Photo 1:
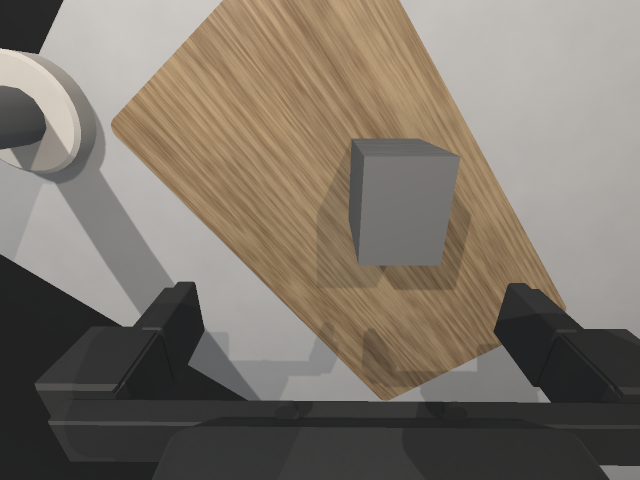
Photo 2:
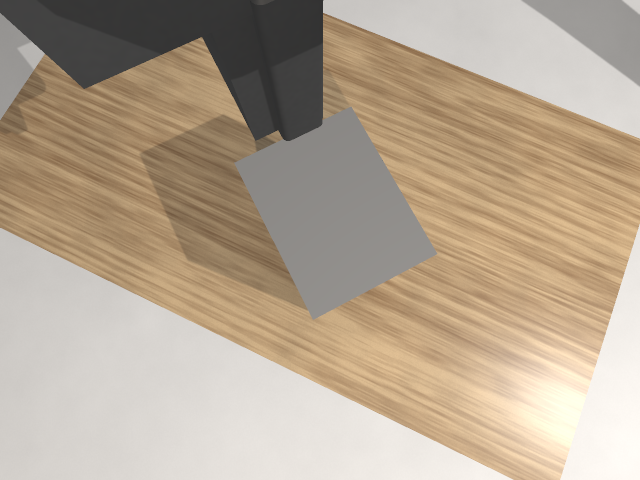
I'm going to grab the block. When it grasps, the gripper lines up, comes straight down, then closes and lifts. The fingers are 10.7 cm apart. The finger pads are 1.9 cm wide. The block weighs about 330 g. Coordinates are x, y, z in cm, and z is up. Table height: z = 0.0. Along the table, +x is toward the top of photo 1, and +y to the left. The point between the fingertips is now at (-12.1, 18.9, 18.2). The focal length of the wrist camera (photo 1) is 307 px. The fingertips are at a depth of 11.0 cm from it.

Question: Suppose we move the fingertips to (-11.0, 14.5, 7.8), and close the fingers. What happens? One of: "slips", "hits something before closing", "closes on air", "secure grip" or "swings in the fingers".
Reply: secure grip
